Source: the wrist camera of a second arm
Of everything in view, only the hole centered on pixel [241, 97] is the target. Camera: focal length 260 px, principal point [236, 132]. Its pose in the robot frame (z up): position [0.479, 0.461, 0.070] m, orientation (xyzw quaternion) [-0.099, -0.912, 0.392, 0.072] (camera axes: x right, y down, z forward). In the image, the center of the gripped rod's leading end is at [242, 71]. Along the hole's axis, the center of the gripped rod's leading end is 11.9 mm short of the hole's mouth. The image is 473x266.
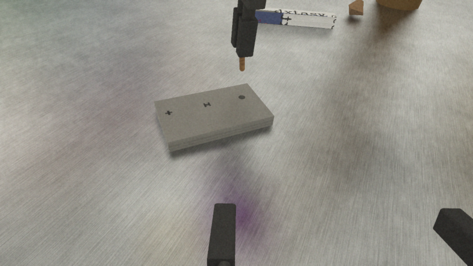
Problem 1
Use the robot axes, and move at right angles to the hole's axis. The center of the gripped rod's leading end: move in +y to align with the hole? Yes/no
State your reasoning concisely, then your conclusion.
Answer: Move right ≈ 1.5 mm, along [-0.96, 0.29, 0.00]
Move away from the camera ≈ -24.6 mm, along [-0.29, -0.96, 0.00]
y: 1.5 × 0.29 + -24.6 × -0.96 = 24.1 mm
Answer: yes
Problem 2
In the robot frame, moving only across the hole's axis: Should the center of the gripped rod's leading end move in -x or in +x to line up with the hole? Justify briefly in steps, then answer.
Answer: Move right ≈ 1.5 mm, along [-0.96, 0.29, 0.00]
Move away from the camera ≈ -24.6 mm, along [-0.29, -0.96, 0.00]
x: 1.5 × -0.96 + -24.6 × -0.29 = 5.7 mm
Answer: +x
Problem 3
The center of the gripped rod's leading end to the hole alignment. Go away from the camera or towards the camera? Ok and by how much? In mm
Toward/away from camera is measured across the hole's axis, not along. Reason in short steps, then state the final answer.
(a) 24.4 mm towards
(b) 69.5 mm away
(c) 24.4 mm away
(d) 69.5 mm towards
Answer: Lower end at [242, 71], hole at [241, 97]
Gap along the axis ≈ 11.9 mm
Pushed straight in, it lands at [241, 82]
Its miss has a component of 14.9 px away from the camera
Scale that way ≈ 0.61 px/mm
Offset = 14.9 / 0.61 = 24.4 mm
Answer: a
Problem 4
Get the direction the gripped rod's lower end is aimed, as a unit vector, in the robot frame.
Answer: [-0.08, 0.00, -1.00]
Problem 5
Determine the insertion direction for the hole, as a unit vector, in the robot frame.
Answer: [0.00, 0.00, -1.00]
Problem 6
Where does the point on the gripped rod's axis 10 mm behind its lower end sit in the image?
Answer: [242, 61]
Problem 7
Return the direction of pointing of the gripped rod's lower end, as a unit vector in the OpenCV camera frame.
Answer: [0.03, 0.72, 0.70]
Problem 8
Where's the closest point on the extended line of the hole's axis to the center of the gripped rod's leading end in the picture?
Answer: [242, 85]
